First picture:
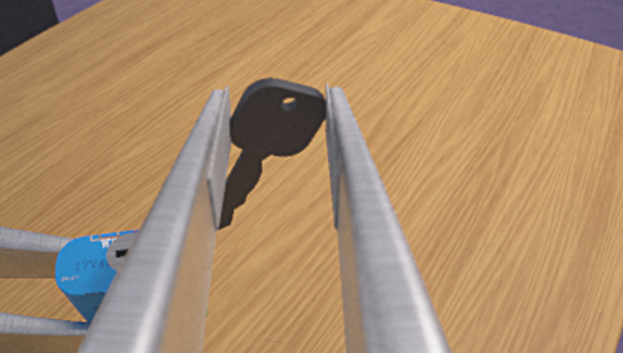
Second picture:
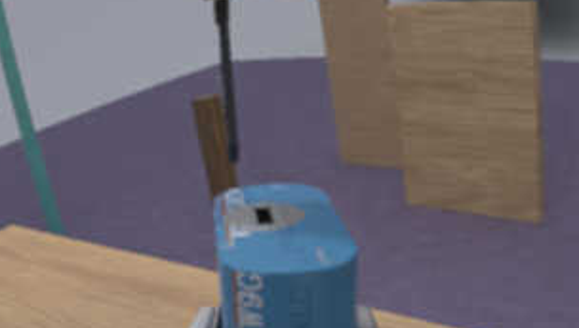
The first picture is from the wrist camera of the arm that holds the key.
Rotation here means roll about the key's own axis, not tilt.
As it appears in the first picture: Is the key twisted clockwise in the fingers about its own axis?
no

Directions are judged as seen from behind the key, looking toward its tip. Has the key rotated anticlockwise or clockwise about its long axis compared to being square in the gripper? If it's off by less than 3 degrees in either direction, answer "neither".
anticlockwise

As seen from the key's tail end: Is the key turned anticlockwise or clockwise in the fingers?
anticlockwise

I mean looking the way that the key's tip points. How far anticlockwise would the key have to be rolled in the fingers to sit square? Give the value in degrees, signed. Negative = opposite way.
-11

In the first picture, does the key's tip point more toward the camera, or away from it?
away
